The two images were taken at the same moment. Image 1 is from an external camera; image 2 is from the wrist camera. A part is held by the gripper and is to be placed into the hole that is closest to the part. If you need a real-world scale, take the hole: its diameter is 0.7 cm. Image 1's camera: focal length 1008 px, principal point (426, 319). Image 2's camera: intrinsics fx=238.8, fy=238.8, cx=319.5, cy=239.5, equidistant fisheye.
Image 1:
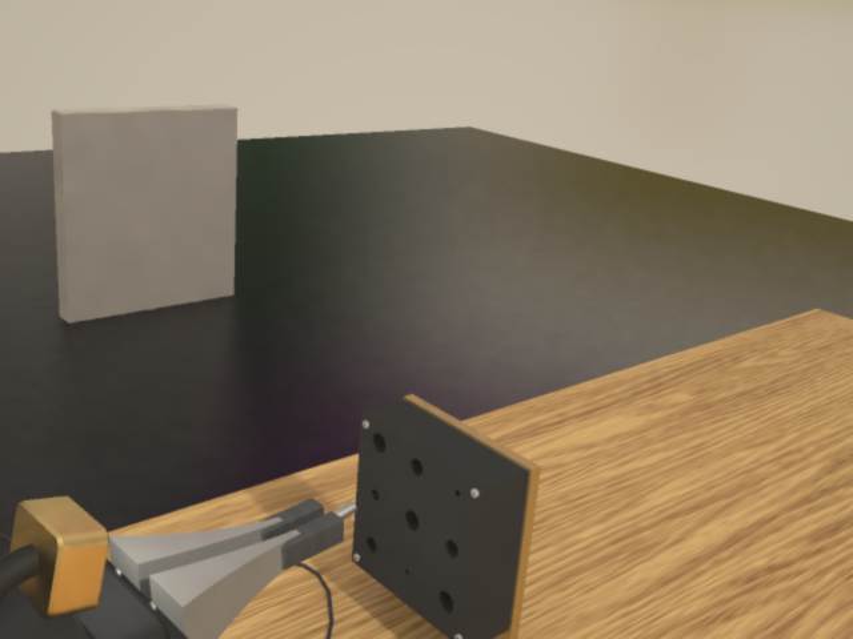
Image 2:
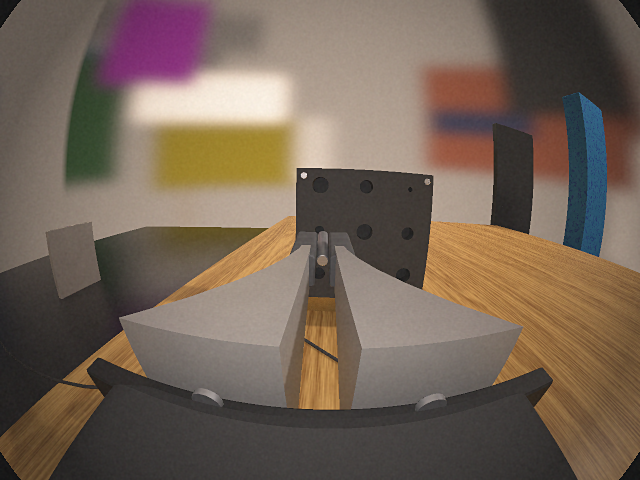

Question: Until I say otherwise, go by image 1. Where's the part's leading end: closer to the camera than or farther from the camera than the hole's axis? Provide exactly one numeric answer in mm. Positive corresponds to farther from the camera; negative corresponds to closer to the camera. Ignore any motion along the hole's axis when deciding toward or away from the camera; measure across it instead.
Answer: -2.7
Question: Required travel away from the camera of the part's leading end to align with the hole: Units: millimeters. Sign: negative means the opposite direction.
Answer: 2.7
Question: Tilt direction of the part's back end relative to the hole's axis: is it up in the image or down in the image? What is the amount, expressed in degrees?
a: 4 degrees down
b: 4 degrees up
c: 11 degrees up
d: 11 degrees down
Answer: d
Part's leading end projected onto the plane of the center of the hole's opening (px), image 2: (324, 230)
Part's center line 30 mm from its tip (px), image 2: (322, 255)
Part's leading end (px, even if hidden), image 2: (323, 235)
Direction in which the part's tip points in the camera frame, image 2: [0.02, -0.39, 0.92]
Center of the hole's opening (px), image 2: (319, 230)
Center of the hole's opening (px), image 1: (375, 495)
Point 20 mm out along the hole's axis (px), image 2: (317, 235)
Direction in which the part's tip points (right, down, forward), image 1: [0.73, -0.35, 0.58]
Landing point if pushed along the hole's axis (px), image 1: (378, 497)
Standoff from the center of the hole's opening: 17.7 mm
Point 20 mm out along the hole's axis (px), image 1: (346, 504)
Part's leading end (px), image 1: (353, 506)
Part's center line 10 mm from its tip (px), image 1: (339, 514)
